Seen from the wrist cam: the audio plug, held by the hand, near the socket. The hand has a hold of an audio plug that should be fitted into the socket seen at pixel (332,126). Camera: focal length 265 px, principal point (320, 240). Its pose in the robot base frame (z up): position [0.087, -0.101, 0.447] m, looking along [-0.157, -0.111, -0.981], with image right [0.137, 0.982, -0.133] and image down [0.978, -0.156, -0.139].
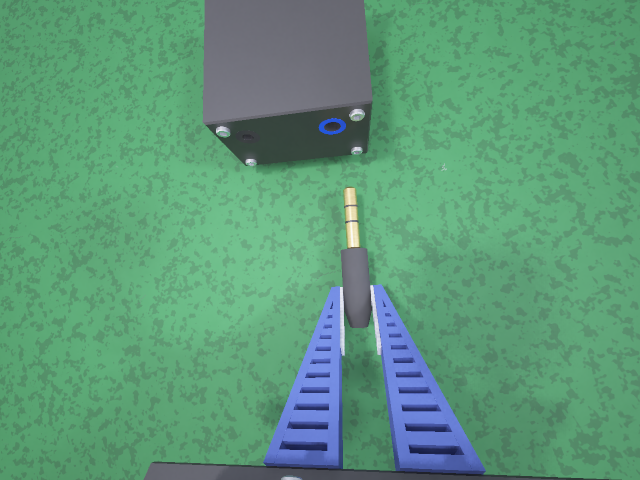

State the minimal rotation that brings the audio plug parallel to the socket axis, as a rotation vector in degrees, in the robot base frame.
[0, 0, 0]

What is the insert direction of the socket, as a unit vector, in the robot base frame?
[-1.00, 0.09, 0.00]

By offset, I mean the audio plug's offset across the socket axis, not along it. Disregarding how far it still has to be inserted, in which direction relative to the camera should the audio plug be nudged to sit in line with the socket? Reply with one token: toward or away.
toward

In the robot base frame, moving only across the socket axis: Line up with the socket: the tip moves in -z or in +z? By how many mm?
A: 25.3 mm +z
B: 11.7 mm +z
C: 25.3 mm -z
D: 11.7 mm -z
A

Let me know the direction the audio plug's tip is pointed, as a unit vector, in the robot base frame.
[-1.00, 0.09, 0.00]

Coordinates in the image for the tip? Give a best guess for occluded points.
(349, 188)

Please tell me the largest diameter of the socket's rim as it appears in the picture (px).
17 px

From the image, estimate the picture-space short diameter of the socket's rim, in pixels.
10 px

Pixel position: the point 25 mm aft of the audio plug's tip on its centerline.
(353, 239)

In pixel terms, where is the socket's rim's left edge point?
(323, 127)

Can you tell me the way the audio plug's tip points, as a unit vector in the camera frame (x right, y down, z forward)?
[-0.05, -0.99, 0.15]

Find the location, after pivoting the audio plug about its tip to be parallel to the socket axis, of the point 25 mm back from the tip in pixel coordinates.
(353, 239)

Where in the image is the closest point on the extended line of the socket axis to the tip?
(334, 168)
